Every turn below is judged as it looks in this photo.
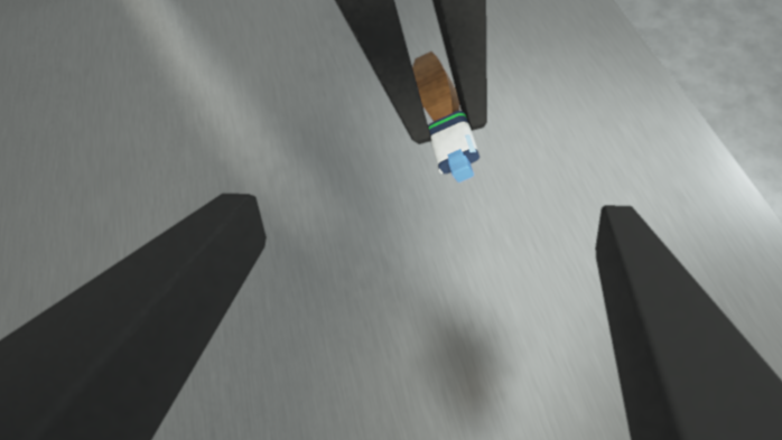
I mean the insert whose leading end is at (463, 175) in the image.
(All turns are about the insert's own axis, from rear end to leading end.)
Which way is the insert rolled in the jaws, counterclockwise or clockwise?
Counterclockwise
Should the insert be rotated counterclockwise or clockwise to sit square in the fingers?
Clockwise
